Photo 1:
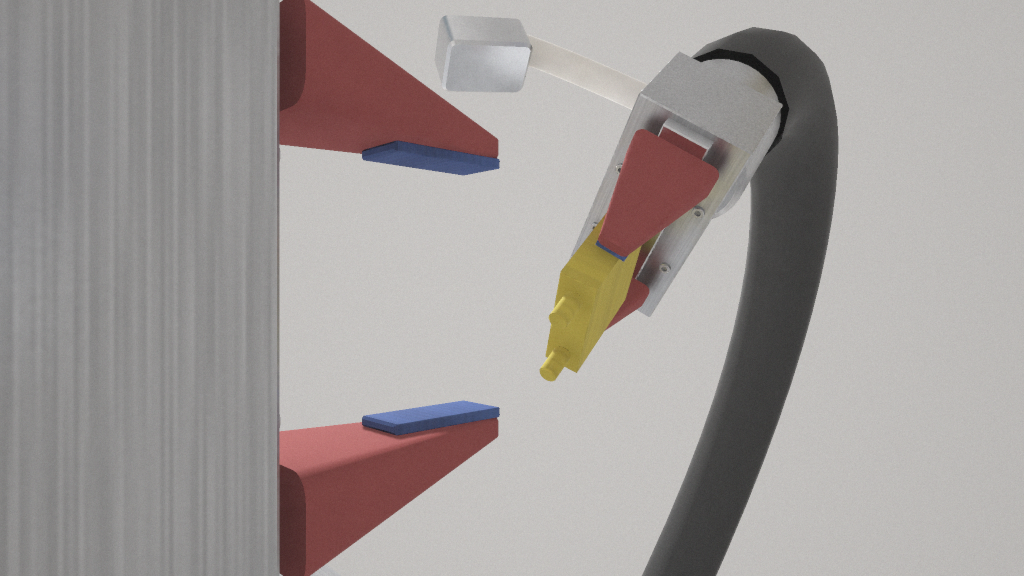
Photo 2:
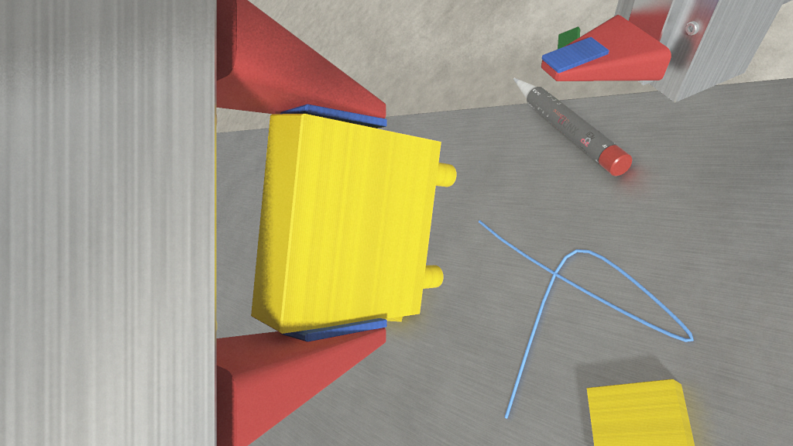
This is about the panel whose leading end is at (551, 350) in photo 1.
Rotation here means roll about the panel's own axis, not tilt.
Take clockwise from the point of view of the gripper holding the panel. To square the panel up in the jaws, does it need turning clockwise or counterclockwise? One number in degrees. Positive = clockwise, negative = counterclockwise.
-8
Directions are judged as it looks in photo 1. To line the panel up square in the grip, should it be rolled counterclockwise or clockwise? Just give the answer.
Clockwise
